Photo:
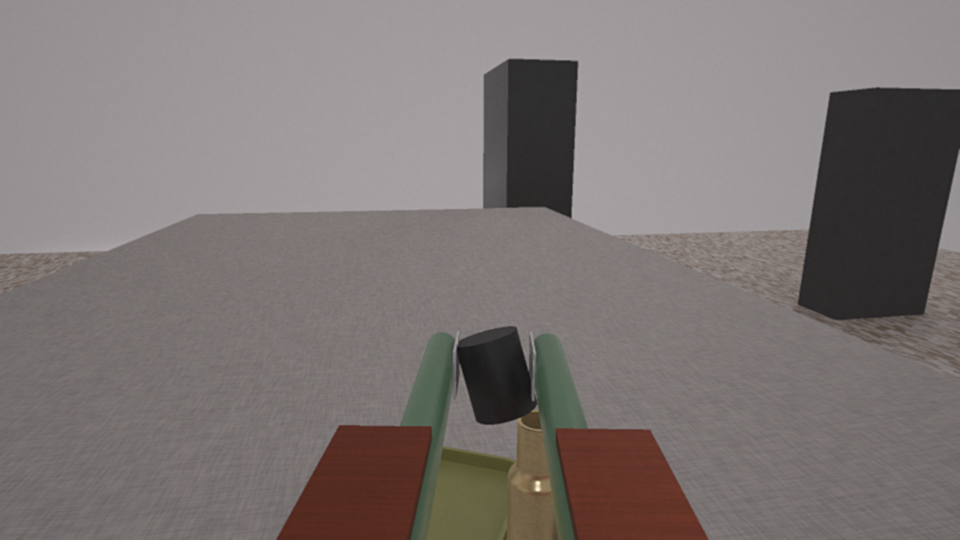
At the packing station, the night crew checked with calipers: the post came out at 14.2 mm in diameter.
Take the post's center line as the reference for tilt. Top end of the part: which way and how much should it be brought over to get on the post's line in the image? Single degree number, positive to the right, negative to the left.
16.3°
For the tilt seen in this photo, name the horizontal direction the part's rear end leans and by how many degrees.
Left, 16.3°
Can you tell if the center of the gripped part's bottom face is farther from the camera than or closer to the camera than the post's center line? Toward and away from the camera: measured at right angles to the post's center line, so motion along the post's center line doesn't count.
closer
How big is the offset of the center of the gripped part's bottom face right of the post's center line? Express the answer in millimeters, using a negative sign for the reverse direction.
-10.3
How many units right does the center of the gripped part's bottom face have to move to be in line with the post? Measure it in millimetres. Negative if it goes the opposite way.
10.3
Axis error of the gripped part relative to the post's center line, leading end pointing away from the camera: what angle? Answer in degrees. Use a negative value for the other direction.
-8.9
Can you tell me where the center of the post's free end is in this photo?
x=538, y=420
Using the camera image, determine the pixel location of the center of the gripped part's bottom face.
x=506, y=411
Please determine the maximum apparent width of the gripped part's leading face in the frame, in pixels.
64
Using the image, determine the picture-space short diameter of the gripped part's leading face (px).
21
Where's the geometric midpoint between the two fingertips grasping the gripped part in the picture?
x=494, y=353
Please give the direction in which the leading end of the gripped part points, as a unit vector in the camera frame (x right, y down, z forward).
[0.27, 0.96, 0.07]
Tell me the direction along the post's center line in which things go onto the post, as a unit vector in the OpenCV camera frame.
[0.00, 0.97, 0.24]
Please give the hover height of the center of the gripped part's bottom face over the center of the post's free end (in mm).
7.9
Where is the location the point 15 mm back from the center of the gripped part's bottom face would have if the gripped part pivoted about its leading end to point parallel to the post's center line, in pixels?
x=507, y=366
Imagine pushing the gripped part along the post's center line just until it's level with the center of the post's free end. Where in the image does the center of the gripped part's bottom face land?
x=506, y=434
